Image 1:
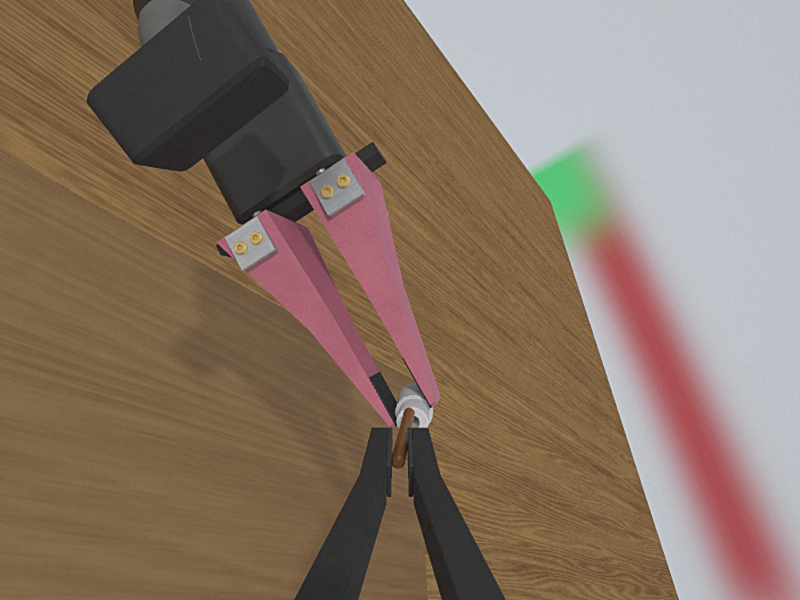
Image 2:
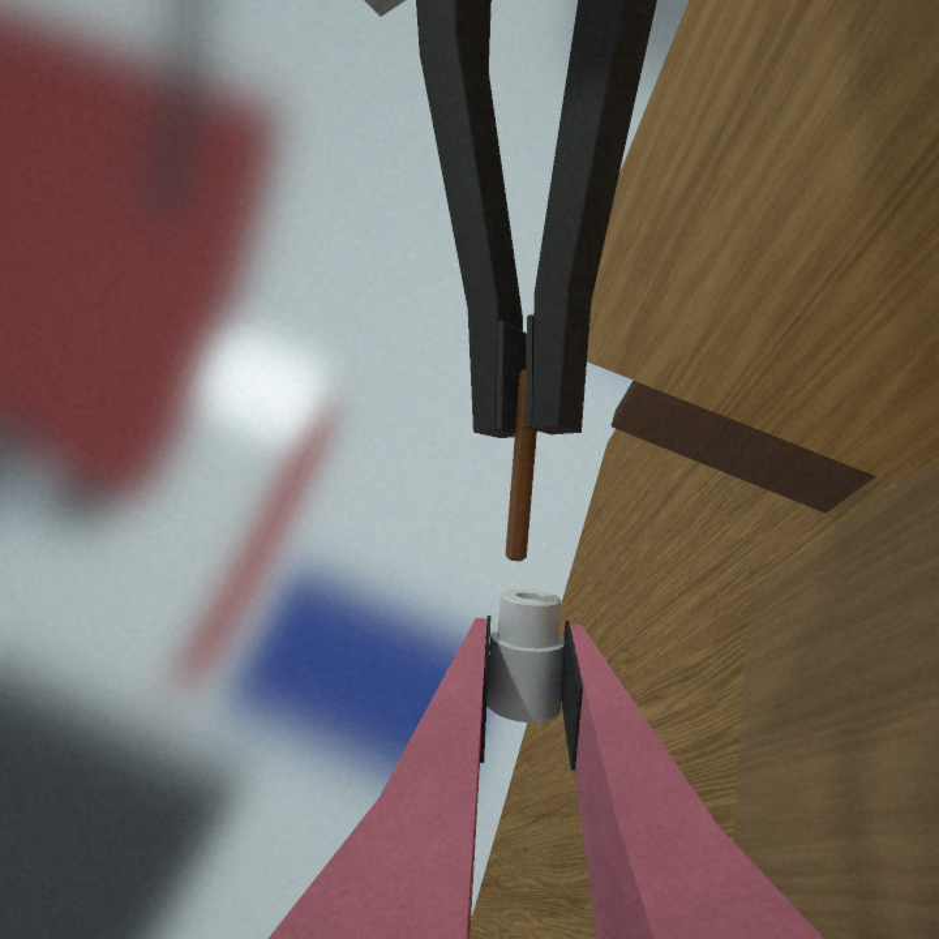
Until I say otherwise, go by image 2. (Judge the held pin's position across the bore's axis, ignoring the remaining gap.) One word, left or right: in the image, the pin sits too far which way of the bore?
left
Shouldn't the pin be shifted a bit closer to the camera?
No
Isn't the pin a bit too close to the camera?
Yes
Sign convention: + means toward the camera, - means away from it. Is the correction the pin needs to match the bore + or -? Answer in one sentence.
The correction is -.
